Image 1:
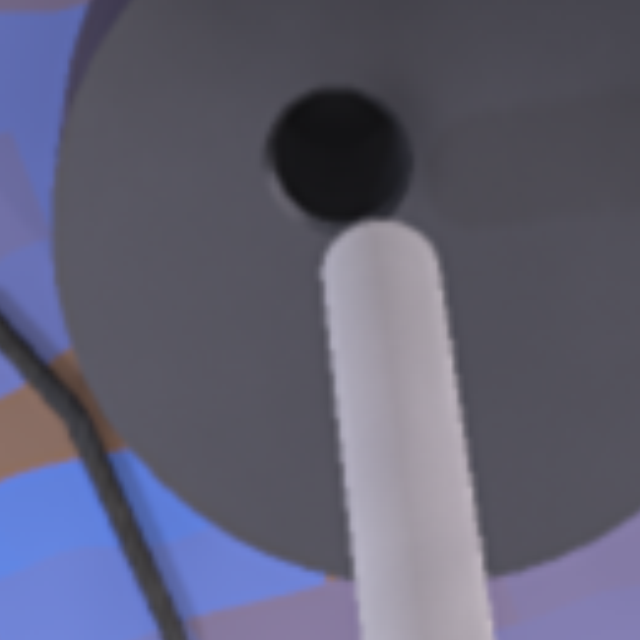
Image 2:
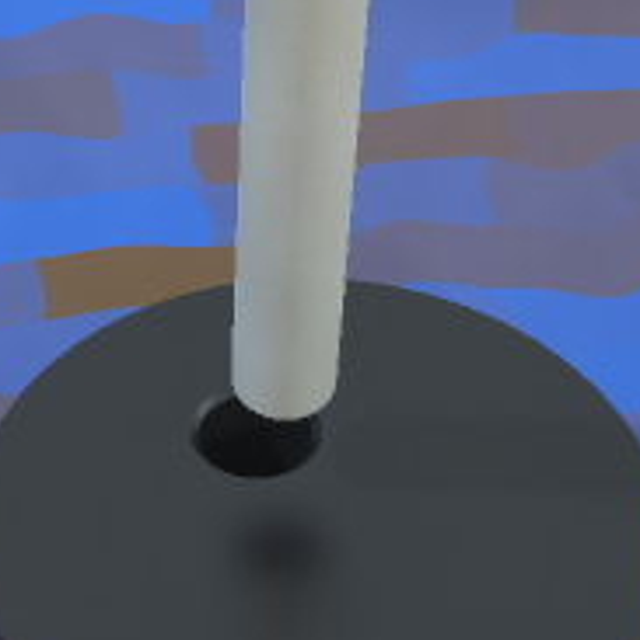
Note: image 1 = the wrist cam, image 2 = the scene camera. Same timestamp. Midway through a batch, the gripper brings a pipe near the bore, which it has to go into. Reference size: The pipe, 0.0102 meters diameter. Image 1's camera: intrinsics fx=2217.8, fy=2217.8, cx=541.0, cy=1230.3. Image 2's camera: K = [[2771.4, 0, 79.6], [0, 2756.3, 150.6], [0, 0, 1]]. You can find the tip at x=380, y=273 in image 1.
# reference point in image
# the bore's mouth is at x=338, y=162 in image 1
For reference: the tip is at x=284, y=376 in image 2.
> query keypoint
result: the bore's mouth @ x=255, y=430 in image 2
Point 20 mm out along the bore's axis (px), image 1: x=344, y=269
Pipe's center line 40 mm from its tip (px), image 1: x=422, y=593
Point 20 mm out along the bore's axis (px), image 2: x=258, y=288
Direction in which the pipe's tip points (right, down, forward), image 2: [0.02, 0.64, 0.76]
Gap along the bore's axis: 12.4 mm
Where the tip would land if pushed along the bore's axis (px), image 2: x=281, y=463
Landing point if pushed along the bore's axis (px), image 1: x=375, y=208

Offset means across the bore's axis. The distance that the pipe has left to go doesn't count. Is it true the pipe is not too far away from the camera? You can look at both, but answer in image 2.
Yes

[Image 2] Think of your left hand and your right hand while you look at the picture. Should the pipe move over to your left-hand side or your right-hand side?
It should move over to the left-hand side.

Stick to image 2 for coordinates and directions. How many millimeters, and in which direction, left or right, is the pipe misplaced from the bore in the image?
2.7 mm, right

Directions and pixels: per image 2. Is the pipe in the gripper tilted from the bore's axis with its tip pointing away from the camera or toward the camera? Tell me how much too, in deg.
Away, 10°

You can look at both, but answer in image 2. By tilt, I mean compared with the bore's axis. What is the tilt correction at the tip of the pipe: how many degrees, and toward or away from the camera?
10° toward the camera
